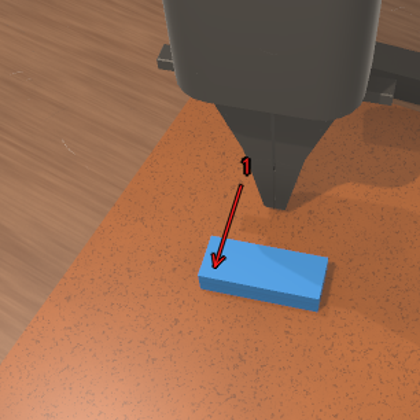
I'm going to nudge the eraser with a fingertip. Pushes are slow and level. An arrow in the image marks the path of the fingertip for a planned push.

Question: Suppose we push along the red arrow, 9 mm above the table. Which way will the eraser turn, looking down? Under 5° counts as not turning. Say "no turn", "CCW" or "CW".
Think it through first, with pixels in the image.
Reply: The push goes from (241, 185) to (215, 266).
In the image, it goes mostly down.
The center of mass is at (263, 273).
The push's line passes left of the center of mass.
Pushing down, left of the center of mass, turns it counterclockwise.
Answer: CCW
